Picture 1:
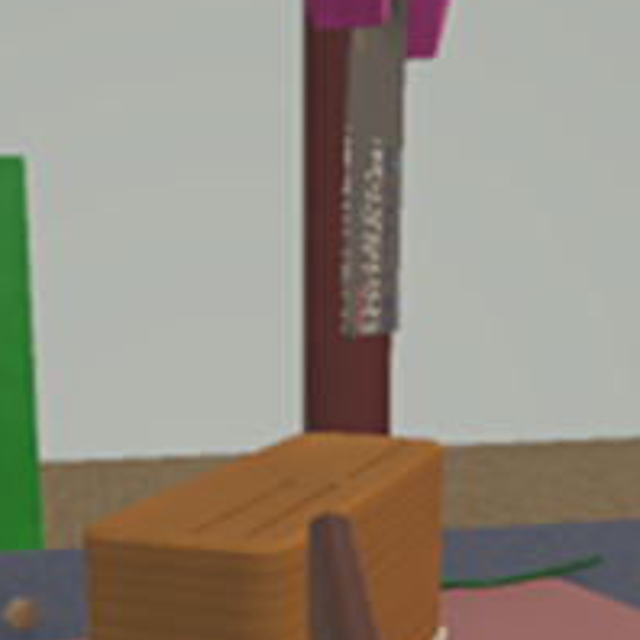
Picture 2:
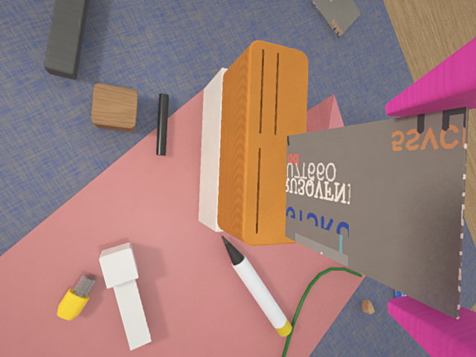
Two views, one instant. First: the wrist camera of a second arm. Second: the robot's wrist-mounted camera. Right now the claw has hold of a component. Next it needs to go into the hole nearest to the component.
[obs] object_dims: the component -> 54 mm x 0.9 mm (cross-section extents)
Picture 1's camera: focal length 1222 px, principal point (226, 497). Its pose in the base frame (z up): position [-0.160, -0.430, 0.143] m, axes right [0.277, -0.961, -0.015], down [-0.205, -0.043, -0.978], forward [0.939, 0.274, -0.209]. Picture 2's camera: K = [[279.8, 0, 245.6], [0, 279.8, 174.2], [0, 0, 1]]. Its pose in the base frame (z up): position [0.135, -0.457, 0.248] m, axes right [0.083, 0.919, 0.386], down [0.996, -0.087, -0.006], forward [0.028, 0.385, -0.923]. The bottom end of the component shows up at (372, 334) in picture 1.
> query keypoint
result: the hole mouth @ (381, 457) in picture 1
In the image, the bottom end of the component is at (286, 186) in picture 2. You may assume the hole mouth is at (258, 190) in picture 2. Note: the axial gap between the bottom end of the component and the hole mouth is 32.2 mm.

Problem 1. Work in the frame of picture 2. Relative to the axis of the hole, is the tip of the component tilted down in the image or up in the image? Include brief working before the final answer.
Tip at (286, 186)
50 mm back along its center line: (356, 197)
If it were straight, that would be at (356, 190)
The difference has a component of 6.8 px down in the image
At about 2.7 px/mm, that's 6.8 / 2.7 = 2.5 mm
Its back end leans asin(2.5 / 50) = 3° that way, so its tip points up in the image
=> up
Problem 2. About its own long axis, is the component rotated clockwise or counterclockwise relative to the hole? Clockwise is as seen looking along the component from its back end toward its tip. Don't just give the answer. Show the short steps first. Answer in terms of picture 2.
Across its tip, its midline runs from (285, 233) to (287, 138)
Matched to the hole, that would run from (283, 233) to (289, 138)
So it's rolled about 3° counterclockwise
=> counterclockwise
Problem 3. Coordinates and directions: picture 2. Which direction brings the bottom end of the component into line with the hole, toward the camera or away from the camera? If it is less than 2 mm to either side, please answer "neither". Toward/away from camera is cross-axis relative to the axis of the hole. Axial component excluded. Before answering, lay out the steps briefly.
Picture 2: tip at (286, 186), hole at (258, 190)
Picture 1: tip at (372, 334), hole at (381, 457)
Let g be the gap along the axis, d the offset away from picture 2's camera, and s the offset downward in picture 2
s ≈ -3.8 mm
In picture 2 it looks 14.8 mm out along the axis: 0.43 g + 0.9 d + 0.02 s = 14.8
In picture 1 it looks 31.1 mm out along the axis: 0.98 g + 0.06 d + 0.17 s = 31.1
Solving: g = 32.3 mm, d = 1.1 mm
=> neither
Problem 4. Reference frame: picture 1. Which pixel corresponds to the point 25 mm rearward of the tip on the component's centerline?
(374, 232)
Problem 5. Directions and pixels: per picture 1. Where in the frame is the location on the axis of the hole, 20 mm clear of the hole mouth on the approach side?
(381, 380)
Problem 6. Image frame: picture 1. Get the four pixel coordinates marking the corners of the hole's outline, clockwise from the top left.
(346, 476), (405, 441), (410, 442), (352, 476)
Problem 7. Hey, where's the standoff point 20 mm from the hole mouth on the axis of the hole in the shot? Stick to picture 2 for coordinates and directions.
(273, 192)
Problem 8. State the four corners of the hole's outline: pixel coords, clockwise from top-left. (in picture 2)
(258, 149), (260, 149), (257, 232), (255, 232)
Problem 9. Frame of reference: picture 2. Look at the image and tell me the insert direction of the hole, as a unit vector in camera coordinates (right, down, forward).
[-0.39, 0.01, 0.92]
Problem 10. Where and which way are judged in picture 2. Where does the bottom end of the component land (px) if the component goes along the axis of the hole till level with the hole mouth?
(260, 184)
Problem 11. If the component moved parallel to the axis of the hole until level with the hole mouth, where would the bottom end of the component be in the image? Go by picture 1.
(371, 459)
